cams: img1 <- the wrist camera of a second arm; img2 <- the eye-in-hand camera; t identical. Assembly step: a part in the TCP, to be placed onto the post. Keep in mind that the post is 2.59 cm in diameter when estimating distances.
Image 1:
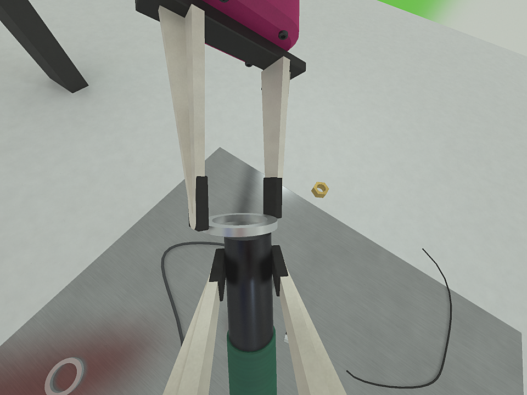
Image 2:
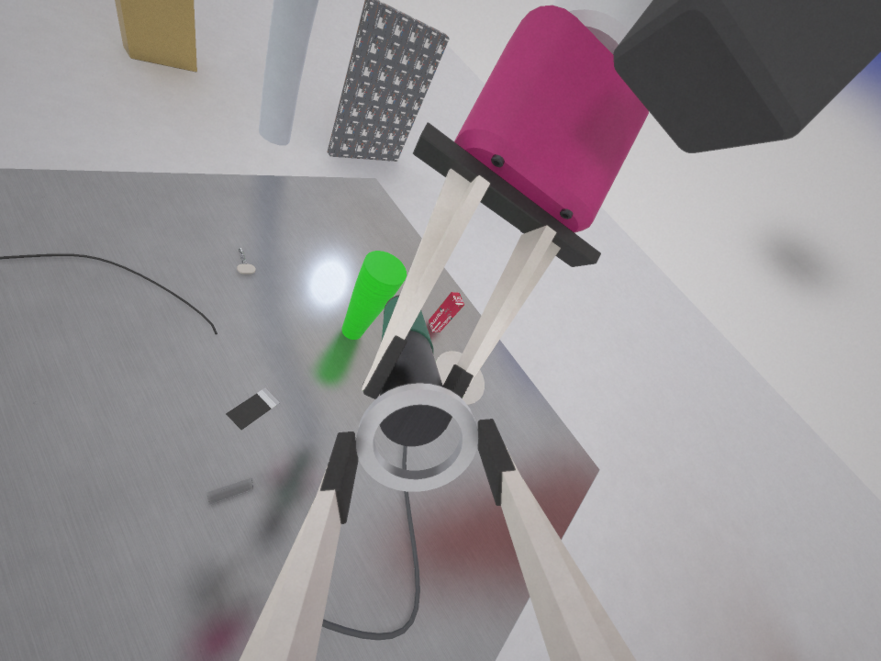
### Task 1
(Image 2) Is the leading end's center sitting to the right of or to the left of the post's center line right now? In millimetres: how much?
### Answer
0.3 mm right
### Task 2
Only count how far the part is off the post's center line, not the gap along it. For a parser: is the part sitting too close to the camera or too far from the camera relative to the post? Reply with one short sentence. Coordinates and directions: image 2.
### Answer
It is too far from the camera.
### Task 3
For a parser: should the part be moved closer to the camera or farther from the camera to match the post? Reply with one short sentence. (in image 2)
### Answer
It should be moved closer to the camera.
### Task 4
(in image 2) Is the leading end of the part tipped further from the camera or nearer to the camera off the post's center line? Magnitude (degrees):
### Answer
0.1° further
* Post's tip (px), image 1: (247, 232)
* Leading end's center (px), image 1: (240, 226)
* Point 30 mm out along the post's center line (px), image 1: (245, 177)
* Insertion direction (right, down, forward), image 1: [0.03, 0.99, 0.11]
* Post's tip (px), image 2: (414, 416)
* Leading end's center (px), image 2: (417, 435)
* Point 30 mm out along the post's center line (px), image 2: (422, 478)
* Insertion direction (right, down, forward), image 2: [-0.15, -0.32, 0.94]
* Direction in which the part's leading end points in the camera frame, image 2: [-0.11, -0.32, 0.94]
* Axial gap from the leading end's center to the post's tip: 2.2 mm
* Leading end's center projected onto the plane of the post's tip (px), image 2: (417, 431)
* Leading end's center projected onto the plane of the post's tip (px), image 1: (240, 230)
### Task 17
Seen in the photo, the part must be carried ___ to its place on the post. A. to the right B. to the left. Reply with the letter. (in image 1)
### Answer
A
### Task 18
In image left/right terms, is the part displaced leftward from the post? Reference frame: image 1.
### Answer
Yes
